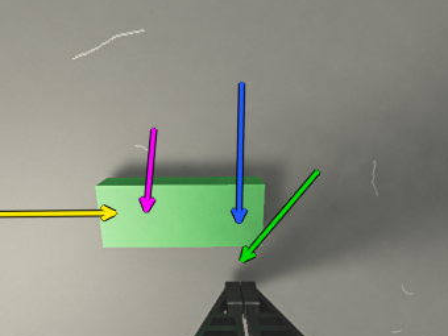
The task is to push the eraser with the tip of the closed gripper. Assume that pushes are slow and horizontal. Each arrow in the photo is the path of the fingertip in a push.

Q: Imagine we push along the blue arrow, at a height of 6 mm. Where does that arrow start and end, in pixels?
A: From (241, 84) to (238, 220)

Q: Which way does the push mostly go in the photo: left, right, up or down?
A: down

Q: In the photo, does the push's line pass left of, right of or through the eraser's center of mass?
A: Right of it

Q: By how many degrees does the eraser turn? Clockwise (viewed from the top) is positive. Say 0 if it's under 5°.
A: 29
